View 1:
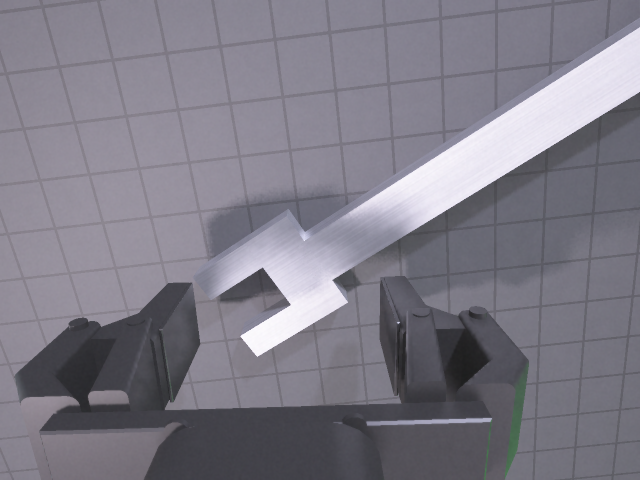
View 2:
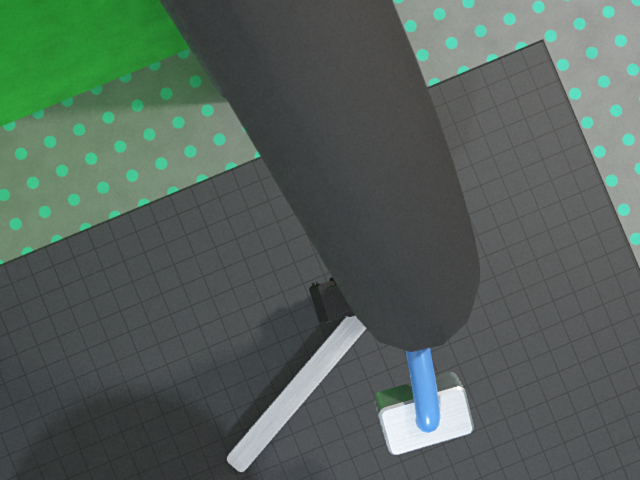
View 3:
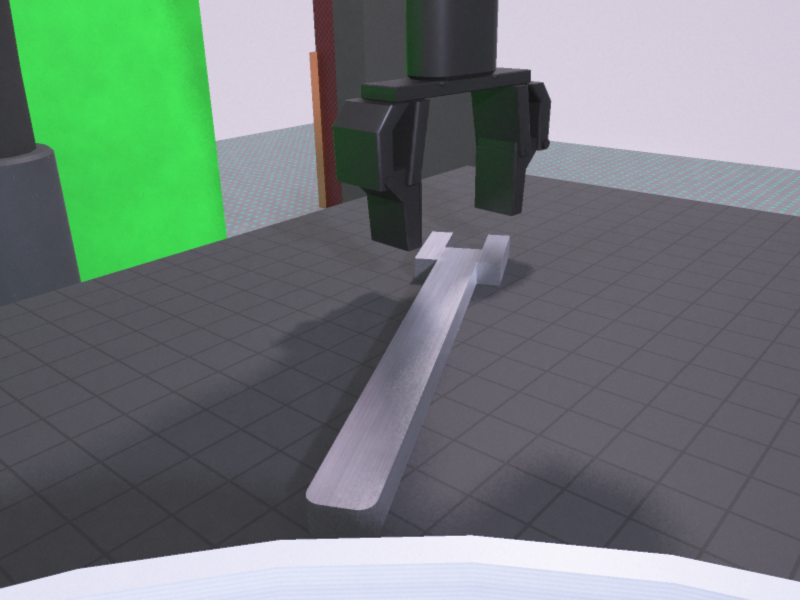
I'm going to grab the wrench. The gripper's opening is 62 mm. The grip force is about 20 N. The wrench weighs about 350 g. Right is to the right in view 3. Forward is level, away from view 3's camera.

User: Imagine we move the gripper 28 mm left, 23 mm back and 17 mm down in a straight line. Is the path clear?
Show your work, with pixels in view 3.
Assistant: Path of the gripper's tip: (450, 225) to (390, 278)
Height above the table: 22 mm to 5 mm
After 27 mm, a finger hits the wrench at (448, 241).
Answer: No
